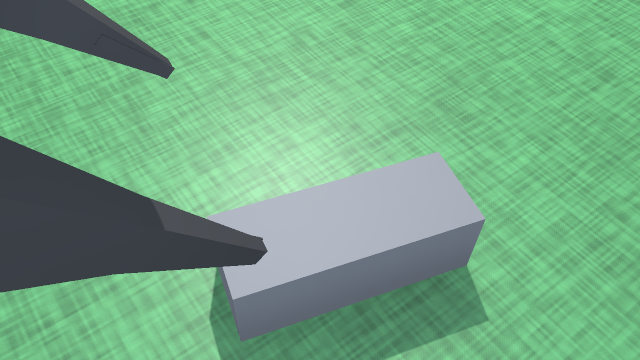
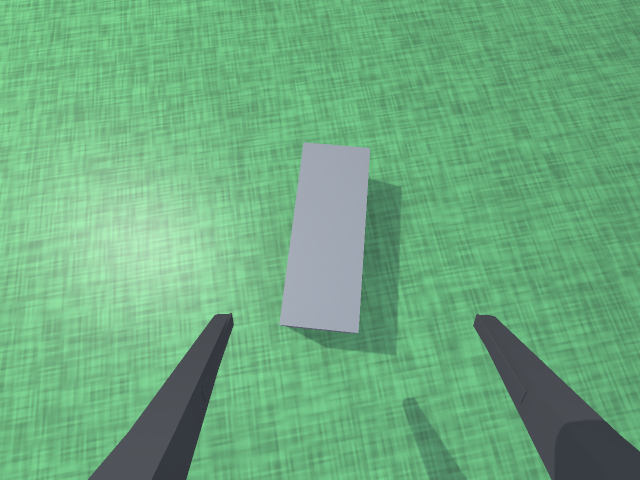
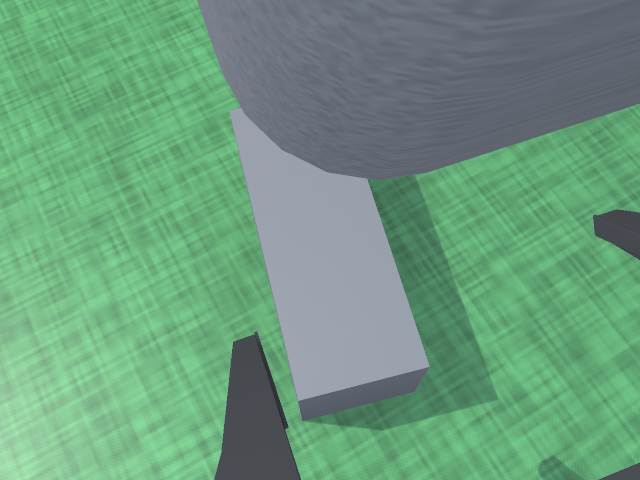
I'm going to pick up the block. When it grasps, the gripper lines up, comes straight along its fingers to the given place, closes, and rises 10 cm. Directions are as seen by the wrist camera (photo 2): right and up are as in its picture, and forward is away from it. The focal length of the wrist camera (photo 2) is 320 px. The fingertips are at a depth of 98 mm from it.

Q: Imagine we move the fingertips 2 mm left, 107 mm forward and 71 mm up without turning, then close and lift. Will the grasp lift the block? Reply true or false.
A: true

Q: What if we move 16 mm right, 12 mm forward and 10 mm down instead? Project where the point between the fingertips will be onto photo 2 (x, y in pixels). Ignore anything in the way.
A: [396, 340]

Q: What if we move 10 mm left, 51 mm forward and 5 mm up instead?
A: [320, 280]

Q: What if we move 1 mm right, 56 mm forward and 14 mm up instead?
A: [343, 262]

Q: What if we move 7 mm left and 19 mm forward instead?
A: [329, 306]

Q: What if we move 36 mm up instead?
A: [353, 203]

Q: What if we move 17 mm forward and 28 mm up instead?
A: [348, 230]

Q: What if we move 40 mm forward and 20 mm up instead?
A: [343, 249]

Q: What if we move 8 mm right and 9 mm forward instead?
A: [375, 312]
